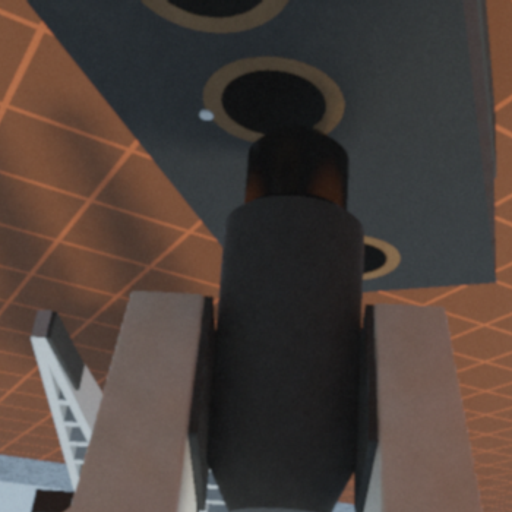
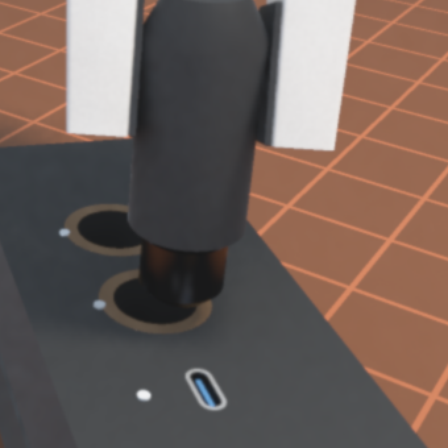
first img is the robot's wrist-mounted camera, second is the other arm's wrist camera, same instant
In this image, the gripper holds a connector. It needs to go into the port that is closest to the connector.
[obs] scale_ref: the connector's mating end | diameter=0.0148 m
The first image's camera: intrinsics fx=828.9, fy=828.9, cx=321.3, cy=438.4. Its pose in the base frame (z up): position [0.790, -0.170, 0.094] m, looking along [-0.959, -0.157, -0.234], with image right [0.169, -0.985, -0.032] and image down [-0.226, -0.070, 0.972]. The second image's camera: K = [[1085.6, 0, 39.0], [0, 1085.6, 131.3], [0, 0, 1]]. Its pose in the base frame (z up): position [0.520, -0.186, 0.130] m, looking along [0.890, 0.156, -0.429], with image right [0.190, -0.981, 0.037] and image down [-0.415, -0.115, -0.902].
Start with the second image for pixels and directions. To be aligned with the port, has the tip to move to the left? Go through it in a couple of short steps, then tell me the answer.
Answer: Tip at [179, 290], port at [155, 300]
Gap along the axis ≈ 4.5 mm
Pushed straight in, it lands at [177, 312]
Its miss has a component of 23.7 px to the right
Scale that way ≈ 5.65 px/mm
Offset = 23.7 / 5.65 = 4.2 mm
Answer: yes

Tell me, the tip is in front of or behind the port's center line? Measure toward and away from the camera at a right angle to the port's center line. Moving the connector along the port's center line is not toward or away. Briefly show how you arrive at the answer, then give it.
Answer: The second image: tip at [179, 290], port at [155, 300]
The first image: tip at [299, 146], port at [273, 104]
Let g be the gap along the axis, d the offset away from the second image's camera, and s the offset to the right in the second image
s ≈ 4.2 mm
In the second image it looks 2.1 mm out along the axis: 0.83 g + 0.56 d - 0.01 s = 2.1
In the first image it looks 5.5 mm out along the axis: 0.82 g - 0.58 d + 0.03 s = 5.5
Solving: g = 4.5 mm, d = -2.9 mm
Answer: in front

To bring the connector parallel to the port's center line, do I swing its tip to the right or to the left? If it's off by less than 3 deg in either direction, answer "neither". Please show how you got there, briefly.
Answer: Tip at [179, 290]
50 mm back along its center line: [205, 19]
If it were straight, that would be at [209, 21]
The difference has a component of 4.2 px to the left
At about 6.48 px/mm, that's 4.2 / 6.48 = 0.6 mm
Its back end leans asin(0.6 / 50) = 1° that way, so its tip points to the right
Answer: neither

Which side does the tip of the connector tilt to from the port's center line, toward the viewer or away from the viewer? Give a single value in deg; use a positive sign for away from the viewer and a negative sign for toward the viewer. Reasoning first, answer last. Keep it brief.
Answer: If it were straight, the connector would be seen about 57° from end-on
It's seen about 58° from end-on
Its back end leans 58 - 57 = 1° away from the viewer, so its tip points toward the viewer
Answer: -1
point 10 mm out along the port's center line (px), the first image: [270, 166]
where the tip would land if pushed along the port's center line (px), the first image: [300, 120]
